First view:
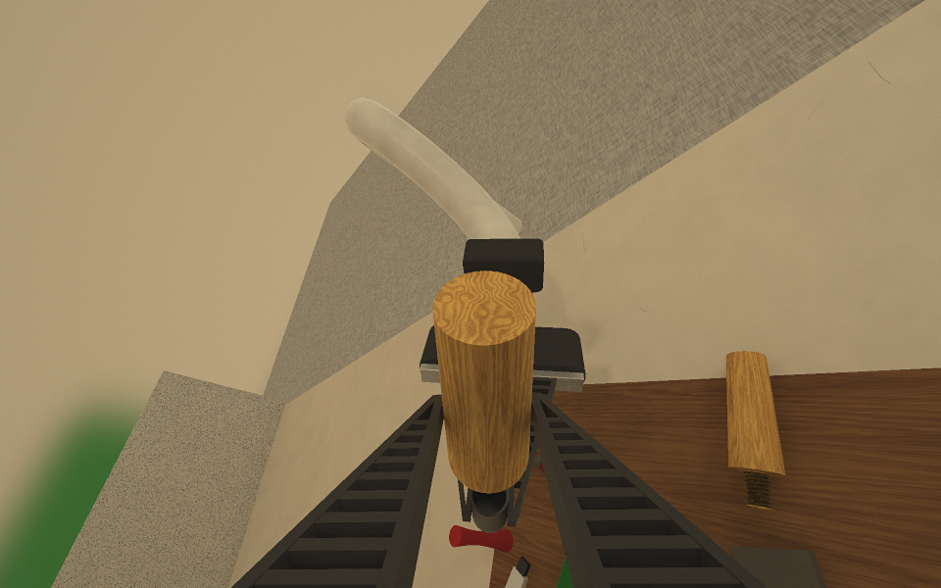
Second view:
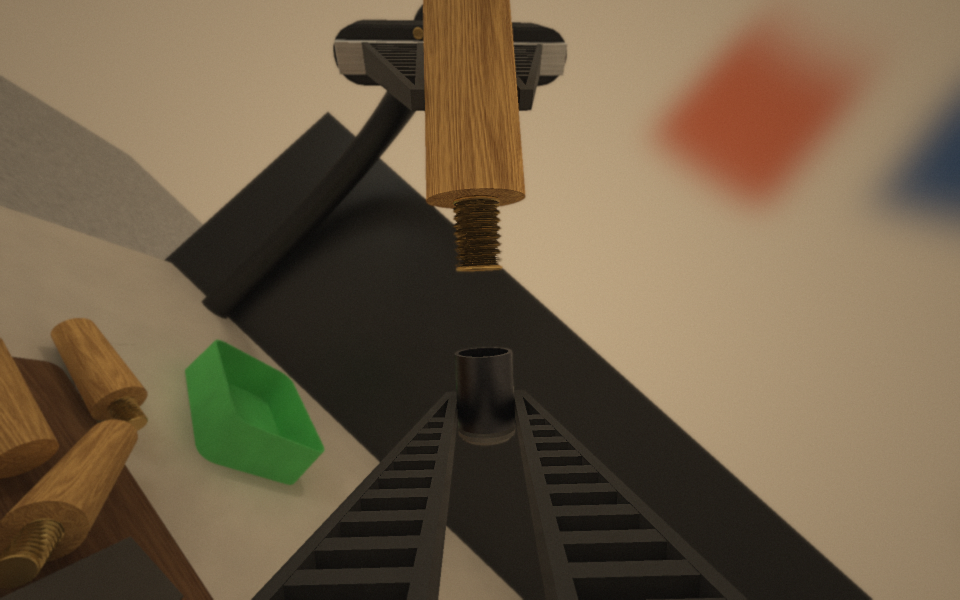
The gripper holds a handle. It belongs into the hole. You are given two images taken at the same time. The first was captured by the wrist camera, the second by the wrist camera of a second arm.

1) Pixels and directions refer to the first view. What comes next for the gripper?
It's lined up and straight, so guide it straight in.
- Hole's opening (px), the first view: (489, 495)
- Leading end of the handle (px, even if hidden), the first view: (488, 473)
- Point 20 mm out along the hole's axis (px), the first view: (489, 479)
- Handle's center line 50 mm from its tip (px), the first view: (487, 416)
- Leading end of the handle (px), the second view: (479, 270)
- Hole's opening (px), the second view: (483, 351)
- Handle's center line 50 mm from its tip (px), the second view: (471, 114)
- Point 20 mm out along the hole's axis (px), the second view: (480, 291)
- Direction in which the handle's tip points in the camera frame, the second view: [0.05, 1.00, 0.05]
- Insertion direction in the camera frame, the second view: [0.05, 1.00, 0.05]
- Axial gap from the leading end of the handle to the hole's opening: 27 mm
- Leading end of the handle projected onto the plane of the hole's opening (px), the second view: (483, 351)
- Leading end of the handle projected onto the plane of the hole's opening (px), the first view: (489, 495)
